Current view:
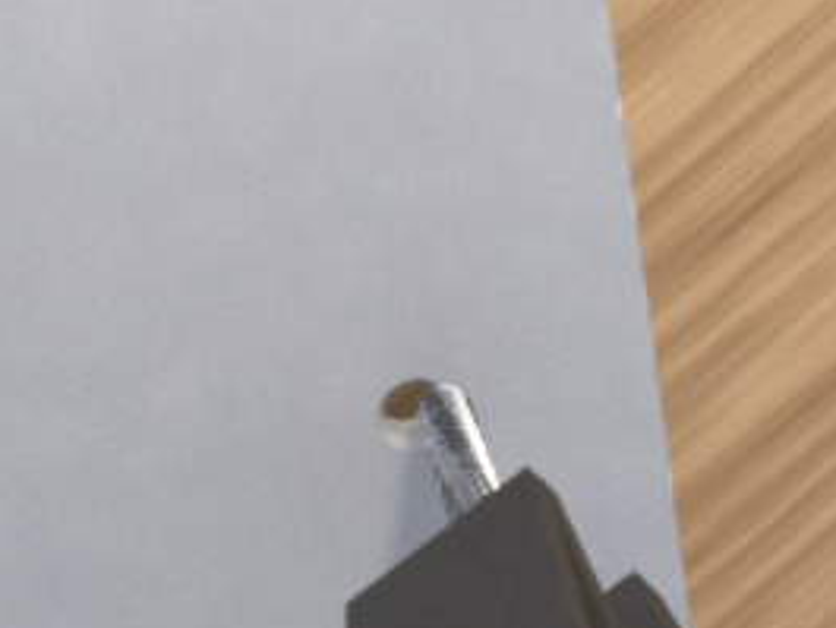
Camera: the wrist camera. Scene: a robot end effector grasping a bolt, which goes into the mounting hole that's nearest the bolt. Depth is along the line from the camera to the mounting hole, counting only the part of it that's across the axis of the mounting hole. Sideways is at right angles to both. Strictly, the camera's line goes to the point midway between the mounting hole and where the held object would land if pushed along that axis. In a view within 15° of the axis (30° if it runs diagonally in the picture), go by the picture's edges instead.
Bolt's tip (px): [444, 409]
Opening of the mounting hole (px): [415, 414]
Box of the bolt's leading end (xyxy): [417, 384, 472, 434]
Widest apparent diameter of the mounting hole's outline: 61 px
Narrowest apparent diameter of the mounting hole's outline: 53 px
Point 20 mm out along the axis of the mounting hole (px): [493, 571]
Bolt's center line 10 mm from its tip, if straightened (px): [483, 482]
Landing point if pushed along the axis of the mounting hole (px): [438, 396]
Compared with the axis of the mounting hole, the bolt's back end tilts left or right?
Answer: Left
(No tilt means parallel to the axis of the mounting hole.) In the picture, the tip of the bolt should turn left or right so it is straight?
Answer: left
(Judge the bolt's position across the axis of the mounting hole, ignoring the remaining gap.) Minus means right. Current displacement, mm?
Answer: -2.6 mm
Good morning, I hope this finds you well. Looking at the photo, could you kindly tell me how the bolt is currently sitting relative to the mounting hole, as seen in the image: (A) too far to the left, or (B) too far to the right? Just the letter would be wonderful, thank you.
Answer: B
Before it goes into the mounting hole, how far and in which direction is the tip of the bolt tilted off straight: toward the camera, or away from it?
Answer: 7° away from the camera
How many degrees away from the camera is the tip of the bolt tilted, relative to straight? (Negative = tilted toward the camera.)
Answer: 7°
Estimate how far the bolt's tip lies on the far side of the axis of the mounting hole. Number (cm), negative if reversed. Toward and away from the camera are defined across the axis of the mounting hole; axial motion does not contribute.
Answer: -0.06
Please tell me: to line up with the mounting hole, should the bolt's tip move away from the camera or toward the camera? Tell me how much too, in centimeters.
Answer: 0.06 cm away
